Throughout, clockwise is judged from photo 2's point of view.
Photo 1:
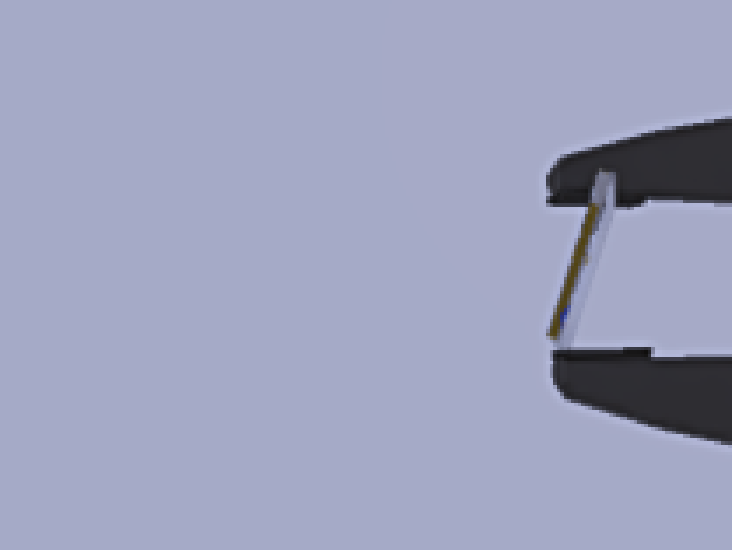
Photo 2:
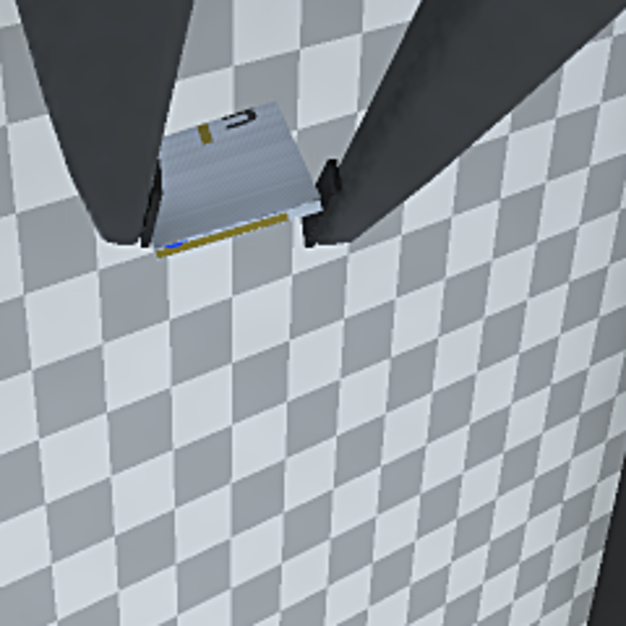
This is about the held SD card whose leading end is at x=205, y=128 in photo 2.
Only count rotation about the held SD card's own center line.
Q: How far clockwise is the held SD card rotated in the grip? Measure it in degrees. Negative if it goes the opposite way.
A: -19.9

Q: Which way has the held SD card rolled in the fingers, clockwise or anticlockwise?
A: anticlockwise
